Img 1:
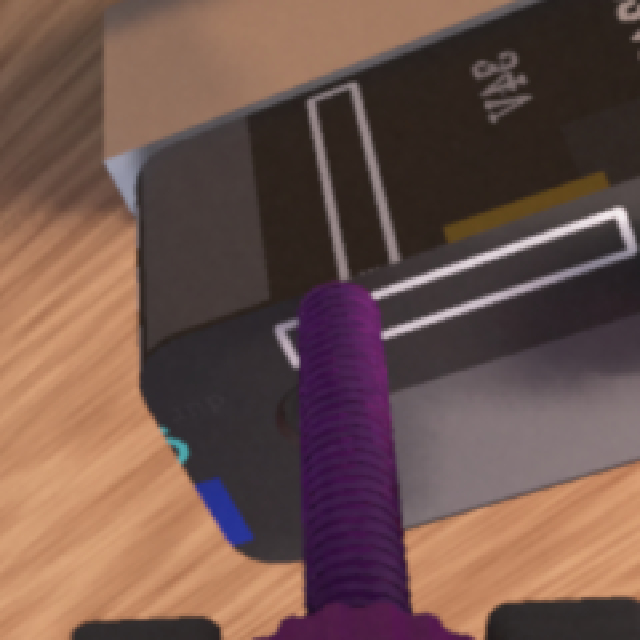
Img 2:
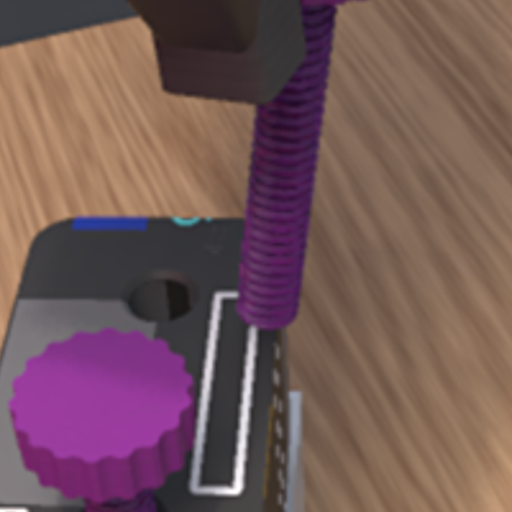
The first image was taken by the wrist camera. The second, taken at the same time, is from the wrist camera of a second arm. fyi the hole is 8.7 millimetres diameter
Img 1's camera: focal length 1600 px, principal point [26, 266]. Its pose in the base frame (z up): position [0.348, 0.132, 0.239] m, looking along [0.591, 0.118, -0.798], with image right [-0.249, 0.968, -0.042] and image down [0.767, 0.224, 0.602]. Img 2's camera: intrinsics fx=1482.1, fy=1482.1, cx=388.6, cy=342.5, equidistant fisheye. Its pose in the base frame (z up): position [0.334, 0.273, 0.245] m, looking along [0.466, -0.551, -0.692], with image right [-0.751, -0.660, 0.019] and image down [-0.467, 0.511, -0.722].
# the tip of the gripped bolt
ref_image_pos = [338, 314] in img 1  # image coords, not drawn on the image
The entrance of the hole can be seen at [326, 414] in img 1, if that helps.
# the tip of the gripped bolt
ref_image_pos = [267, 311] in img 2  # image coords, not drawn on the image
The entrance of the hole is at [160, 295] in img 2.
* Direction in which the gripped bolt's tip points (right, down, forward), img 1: [0.13, -0.53, 0.84]
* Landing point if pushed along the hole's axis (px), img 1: [334, 293]
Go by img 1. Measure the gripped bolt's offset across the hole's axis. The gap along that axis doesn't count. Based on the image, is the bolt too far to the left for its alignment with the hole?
No
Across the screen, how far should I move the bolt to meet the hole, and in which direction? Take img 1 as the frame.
3 mm to the left
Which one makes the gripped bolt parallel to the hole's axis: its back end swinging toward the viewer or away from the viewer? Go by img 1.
Away
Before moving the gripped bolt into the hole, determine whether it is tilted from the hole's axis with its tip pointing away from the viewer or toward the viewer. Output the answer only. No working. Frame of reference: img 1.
Away
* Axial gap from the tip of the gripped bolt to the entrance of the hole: 3 mm
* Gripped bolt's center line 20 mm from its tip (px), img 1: [346, 444]
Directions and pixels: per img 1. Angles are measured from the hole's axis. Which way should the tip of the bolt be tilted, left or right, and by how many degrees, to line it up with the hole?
Left, 4 degrees
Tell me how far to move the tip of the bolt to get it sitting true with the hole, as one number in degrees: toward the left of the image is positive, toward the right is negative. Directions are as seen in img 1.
4°
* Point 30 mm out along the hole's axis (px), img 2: [139, 106]
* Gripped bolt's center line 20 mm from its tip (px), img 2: [281, 181]
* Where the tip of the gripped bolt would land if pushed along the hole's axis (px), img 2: [268, 329]
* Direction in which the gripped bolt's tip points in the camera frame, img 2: [-0.13, 0.74, 0.66]
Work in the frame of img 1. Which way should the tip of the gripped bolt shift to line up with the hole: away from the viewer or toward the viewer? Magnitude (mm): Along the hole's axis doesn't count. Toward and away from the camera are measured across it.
16 mm away
